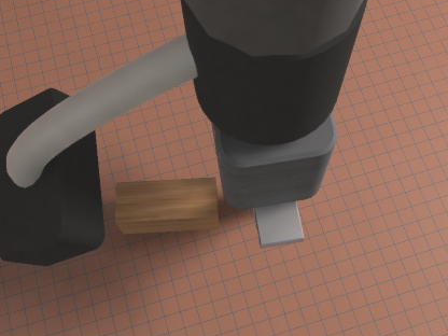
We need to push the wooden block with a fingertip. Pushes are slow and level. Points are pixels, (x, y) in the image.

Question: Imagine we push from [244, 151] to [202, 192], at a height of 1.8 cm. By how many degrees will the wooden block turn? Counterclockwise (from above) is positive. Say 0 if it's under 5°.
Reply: -27
